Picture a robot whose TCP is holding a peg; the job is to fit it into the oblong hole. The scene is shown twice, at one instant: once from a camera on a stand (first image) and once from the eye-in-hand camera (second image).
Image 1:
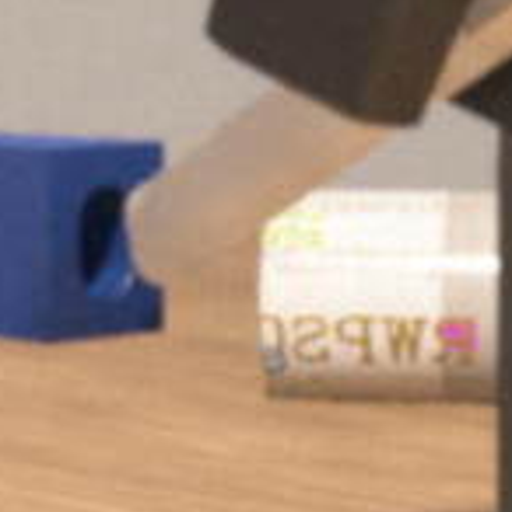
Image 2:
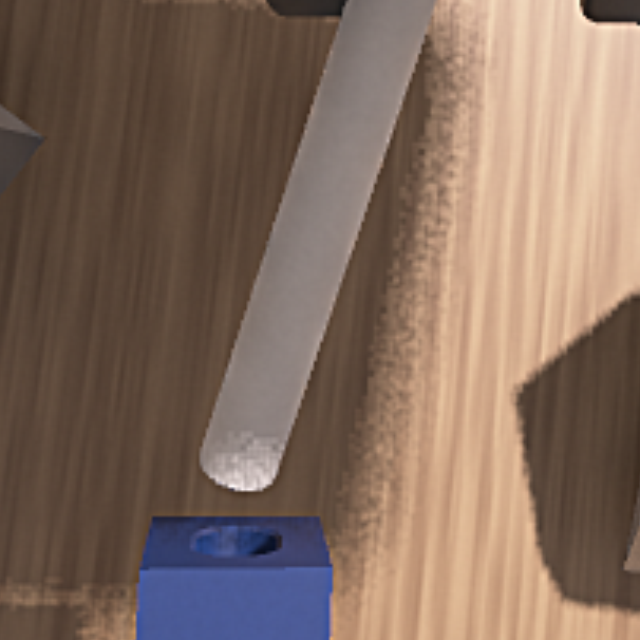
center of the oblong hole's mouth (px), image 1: x=107, y=241
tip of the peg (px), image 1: x=159, y=237
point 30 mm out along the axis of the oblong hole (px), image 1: x=391, y=265
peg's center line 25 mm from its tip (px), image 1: x=316, y=121
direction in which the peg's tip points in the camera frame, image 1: [-0.30, 0.34, 0.89]
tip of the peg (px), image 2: x=240, y=456
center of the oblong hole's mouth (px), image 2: x=236, y=540
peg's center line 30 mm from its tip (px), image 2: x=364, y=85
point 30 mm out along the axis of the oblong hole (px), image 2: x=255, y=125
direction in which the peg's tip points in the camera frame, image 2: [-0.31, 0.92, 0.23]
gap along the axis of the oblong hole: 6 mm
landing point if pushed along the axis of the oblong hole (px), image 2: x=237, y=542
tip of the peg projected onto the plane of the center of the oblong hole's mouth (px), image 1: x=107, y=233

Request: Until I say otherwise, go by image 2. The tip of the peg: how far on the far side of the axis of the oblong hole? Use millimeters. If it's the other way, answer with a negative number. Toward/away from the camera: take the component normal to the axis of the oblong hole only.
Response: -1

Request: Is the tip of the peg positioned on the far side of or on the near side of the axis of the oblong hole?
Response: near side

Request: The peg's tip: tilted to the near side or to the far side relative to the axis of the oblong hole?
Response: far side

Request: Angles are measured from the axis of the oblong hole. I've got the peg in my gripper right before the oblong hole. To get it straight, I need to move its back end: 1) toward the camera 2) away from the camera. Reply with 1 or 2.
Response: 2

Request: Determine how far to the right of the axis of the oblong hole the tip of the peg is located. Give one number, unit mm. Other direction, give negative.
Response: 0

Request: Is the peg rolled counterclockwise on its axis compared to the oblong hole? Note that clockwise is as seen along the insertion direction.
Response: no

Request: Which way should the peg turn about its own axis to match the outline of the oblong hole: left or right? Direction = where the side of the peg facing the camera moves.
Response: right

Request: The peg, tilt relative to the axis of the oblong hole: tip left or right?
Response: left

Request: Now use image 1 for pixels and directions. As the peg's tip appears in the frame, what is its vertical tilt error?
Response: Tip tilted down

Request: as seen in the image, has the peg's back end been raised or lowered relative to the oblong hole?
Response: it's been raised.

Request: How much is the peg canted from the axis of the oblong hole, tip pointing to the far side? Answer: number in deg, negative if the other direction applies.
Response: 18

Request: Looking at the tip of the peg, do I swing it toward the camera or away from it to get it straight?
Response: Toward
